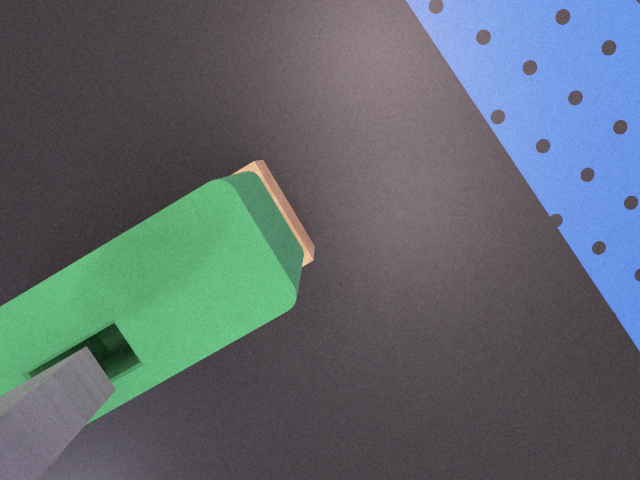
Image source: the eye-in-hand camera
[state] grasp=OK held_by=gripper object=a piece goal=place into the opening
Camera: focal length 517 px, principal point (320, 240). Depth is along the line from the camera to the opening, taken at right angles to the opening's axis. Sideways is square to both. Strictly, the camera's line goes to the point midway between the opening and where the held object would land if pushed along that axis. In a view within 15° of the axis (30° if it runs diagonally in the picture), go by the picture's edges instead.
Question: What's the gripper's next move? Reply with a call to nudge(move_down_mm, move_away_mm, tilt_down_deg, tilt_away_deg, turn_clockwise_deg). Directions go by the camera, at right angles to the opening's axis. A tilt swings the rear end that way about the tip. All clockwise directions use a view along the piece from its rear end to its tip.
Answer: nudge(0.0, -0.1, 0, 0, 0)
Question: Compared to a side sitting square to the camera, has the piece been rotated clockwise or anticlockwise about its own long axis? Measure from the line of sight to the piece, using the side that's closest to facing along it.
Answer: Clockwise
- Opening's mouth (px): (82, 368)
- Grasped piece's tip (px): (53, 395)
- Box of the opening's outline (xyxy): [26, 323, 139, 412]
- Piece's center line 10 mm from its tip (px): (25, 420)
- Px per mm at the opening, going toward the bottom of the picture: 4.4
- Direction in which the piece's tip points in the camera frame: [0.00, -0.17, 0.99]
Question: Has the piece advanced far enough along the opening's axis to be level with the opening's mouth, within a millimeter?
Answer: No
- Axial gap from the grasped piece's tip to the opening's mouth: 0.013 m
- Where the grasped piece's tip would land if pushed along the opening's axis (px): (82, 369)
